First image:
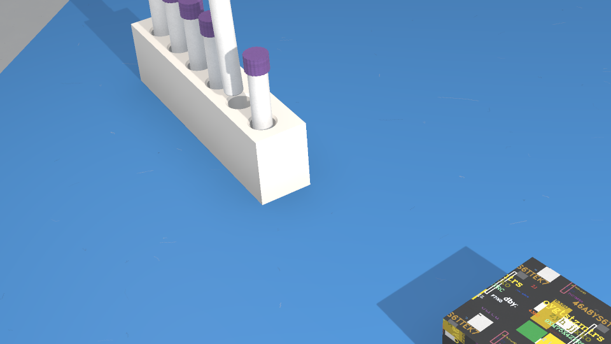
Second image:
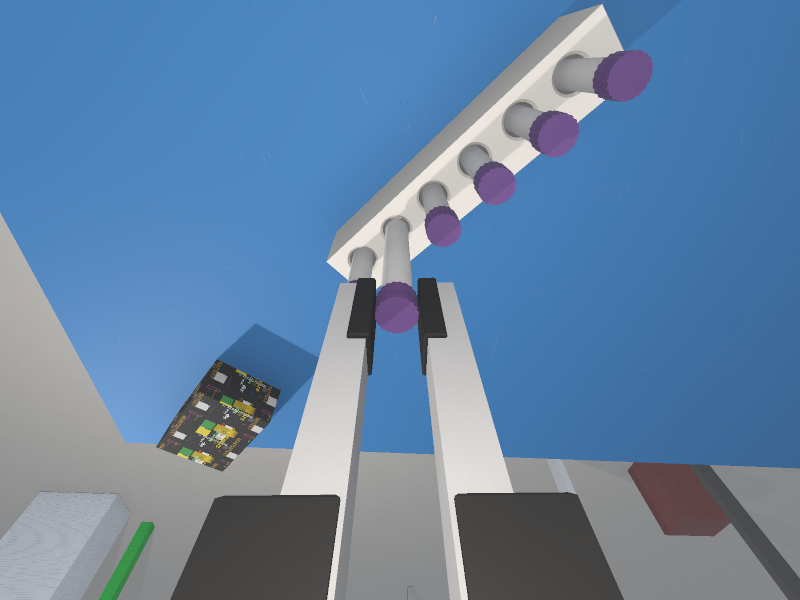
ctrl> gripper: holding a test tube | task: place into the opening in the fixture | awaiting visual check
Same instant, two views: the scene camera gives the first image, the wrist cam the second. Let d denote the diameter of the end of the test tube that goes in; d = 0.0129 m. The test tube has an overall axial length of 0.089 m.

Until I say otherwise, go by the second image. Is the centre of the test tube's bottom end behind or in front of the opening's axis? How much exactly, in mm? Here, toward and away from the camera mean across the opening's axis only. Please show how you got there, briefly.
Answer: The second image: leading end at [396, 229], opening at [396, 230]
The first image: leading end at [233, 91], opening at [240, 100]
Let g be the gap along the axis, d the offset away from the second image's camera, and s the offset to the right in the second image
s ≈ 0.2 mm
In the second image it looks -0.5 mm out along the axis: 0.38 g + 0.93 d = -0.5
In the first image it looks 6.7 mm out along the axis: 0.84 g - 0.16 d + 0.52 s = 6.7
Solving: g = 7.2 mm, d = -3.5 mm
So: 3.5 mm in front
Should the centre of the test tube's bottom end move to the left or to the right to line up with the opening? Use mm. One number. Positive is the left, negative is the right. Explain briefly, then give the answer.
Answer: Leading end at [396, 229], opening at [396, 230]
Gap along the axis ≈ 7.2 mm
Pushed straight in, it lands at [396, 224]
Its miss has a component of 0.3 px to the right
Scale that way ≈ 1.67 px/mm
Offset = 0.3 / 1.67 = 0.2 mm
So: 0.2
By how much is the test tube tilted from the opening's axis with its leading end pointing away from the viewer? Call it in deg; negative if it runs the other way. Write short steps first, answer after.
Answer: Leading end at [396, 229]
50 mm back along its center line: [396, 267]
If it were straight, that would be at [397, 270]
The difference has a component of 3.3 px toward the viewer
At about 1.92 px/mm, that's 3.3 / 1.92 = 1.7 mm
Its back end leans asin(1.7 / 50) = 2° that way, so its leading end points away from the viewer
So: 2
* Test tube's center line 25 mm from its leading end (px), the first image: [228, 58]
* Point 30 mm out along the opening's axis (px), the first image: [235, 61]
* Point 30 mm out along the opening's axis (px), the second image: [396, 252]
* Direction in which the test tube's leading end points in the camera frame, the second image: [-0.01, -0.52, 0.85]
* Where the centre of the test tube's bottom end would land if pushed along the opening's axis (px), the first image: [234, 100]
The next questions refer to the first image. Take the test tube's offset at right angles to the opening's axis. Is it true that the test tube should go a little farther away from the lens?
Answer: No
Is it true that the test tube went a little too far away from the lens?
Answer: Yes
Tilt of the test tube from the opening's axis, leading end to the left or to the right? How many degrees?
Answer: 2 degrees right
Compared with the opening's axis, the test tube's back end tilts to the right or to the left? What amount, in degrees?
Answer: 2 degrees left
